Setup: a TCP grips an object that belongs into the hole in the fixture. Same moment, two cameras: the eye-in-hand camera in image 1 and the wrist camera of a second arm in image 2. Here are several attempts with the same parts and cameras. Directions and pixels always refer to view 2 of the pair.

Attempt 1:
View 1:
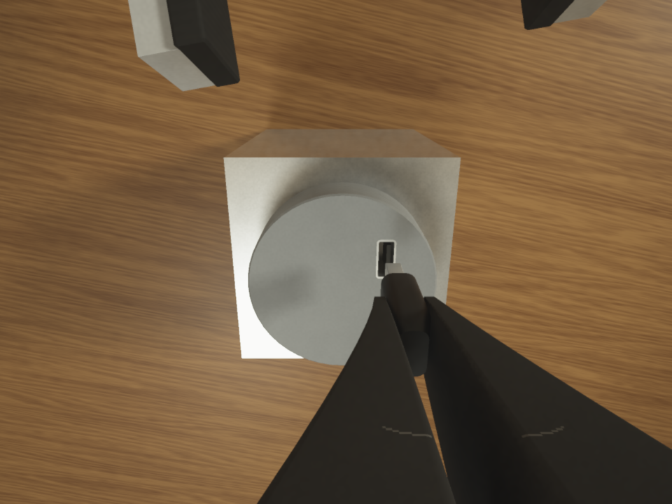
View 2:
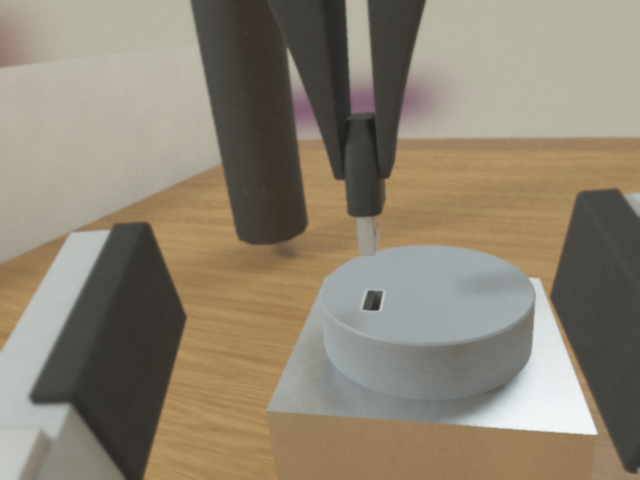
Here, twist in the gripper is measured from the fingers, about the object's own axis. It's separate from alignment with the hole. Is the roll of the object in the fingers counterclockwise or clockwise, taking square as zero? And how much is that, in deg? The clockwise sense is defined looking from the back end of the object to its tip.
0°
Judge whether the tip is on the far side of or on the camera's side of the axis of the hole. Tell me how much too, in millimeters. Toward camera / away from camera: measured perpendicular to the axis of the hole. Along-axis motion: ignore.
0.0 mm
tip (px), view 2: (369, 247)
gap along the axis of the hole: 17.2 mm

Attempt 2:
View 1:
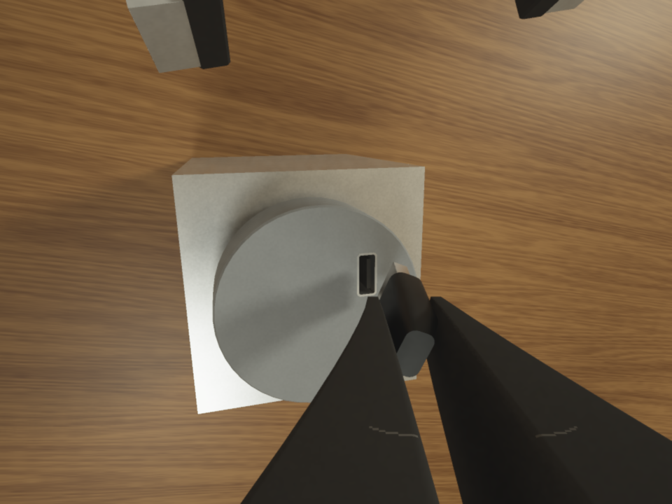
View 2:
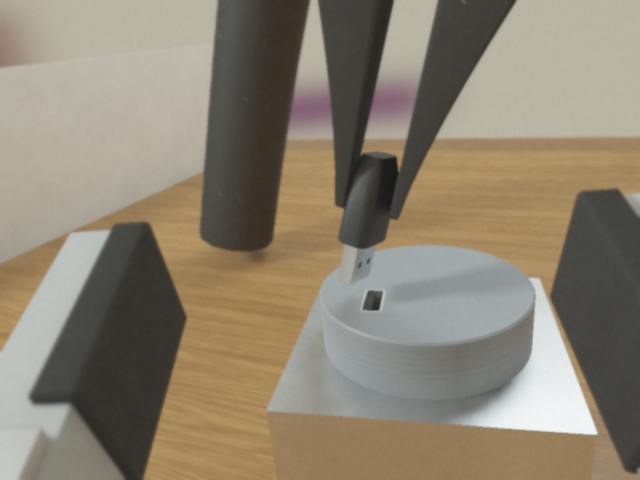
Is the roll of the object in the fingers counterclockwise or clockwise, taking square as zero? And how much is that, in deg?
21° clockwise
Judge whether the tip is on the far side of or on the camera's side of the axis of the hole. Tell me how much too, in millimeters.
1.2 mm to the far side
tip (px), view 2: (353, 278)
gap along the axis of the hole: 7.2 mm

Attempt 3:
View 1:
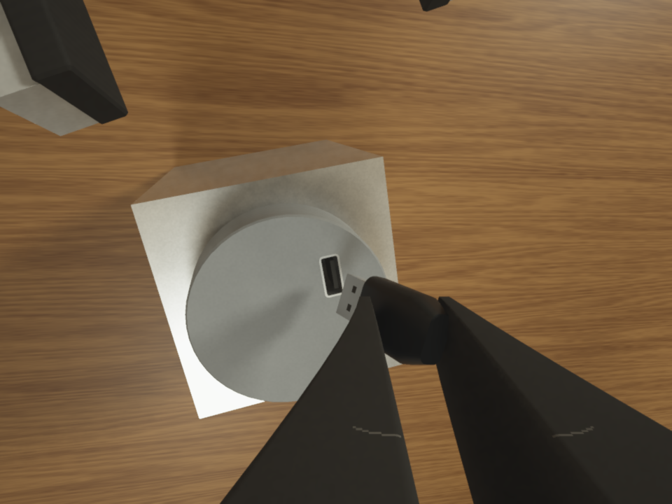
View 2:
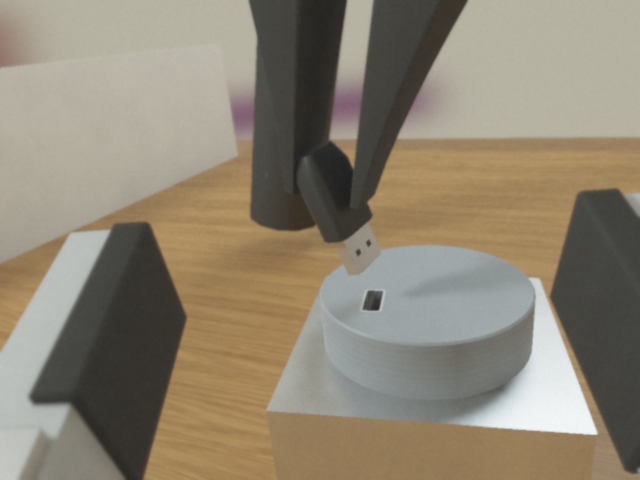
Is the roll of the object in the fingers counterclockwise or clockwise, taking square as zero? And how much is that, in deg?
18° clockwise
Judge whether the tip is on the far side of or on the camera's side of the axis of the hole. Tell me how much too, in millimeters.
2.6 mm to the far side
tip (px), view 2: (365, 264)
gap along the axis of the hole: 10.6 mm

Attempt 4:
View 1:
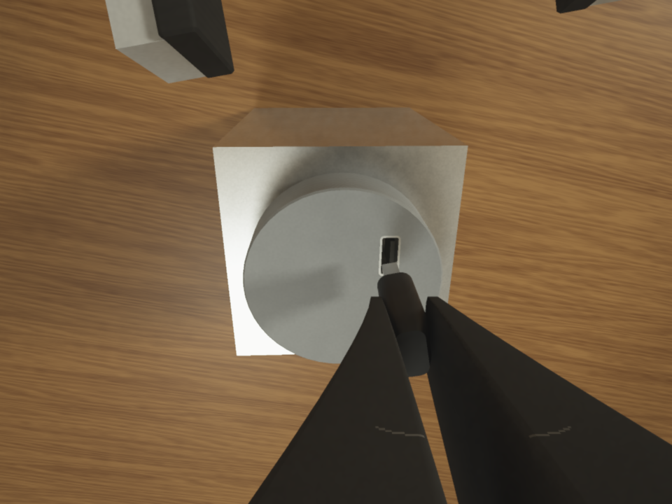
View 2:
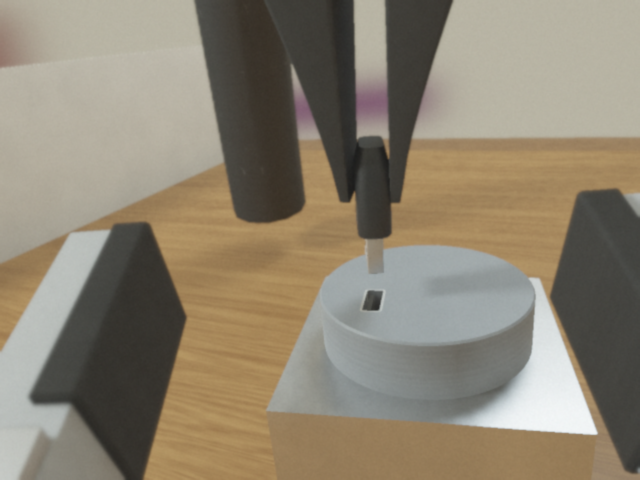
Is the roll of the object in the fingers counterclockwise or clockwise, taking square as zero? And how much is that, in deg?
11° counterclockwise
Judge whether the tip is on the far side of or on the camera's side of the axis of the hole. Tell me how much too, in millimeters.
3.2 mm to the far side
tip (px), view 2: (374, 264)
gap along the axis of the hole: 10.4 mm

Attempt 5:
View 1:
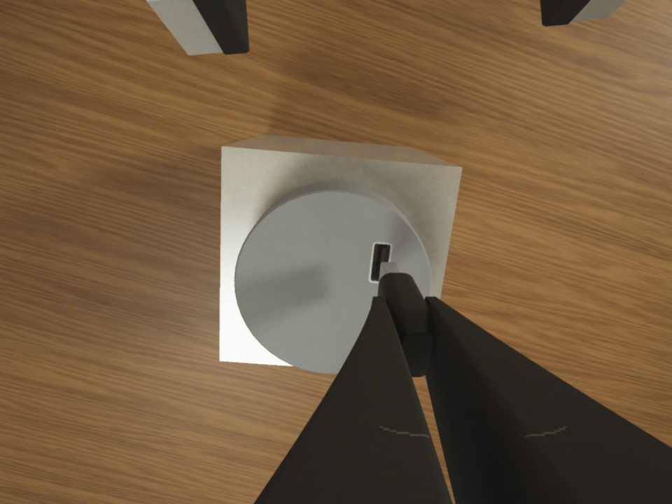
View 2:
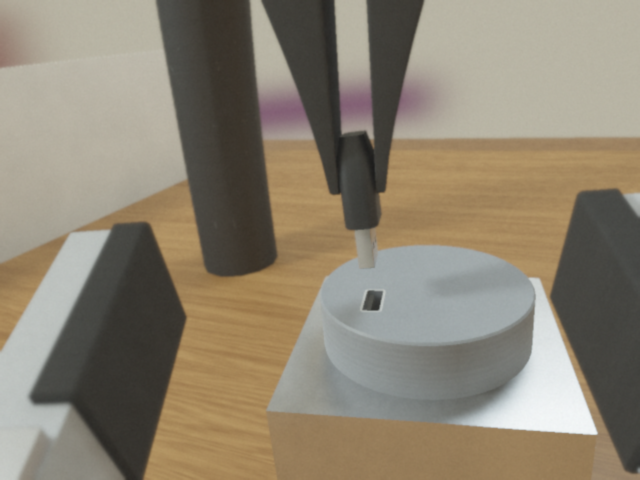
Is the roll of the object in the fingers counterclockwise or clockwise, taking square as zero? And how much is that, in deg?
3° clockwise
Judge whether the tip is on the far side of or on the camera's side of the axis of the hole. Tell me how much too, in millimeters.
1.4 mm to the far side
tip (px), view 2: (369, 261)
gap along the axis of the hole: 12.1 mm

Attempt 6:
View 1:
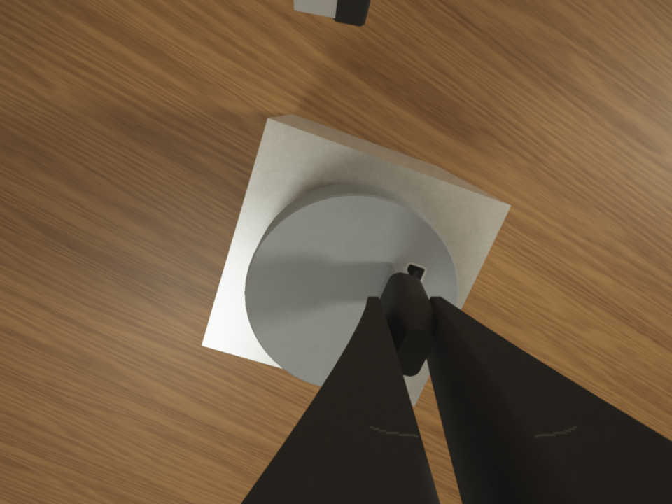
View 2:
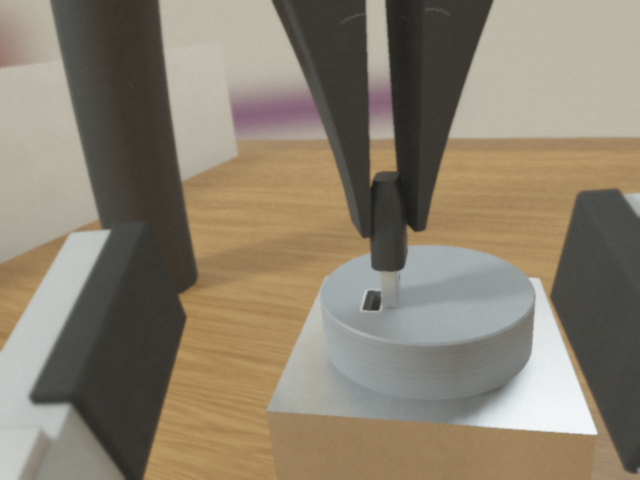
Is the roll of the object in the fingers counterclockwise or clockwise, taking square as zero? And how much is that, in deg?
20° clockwise
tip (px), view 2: (391, 298)
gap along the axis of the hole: 0.4 mm
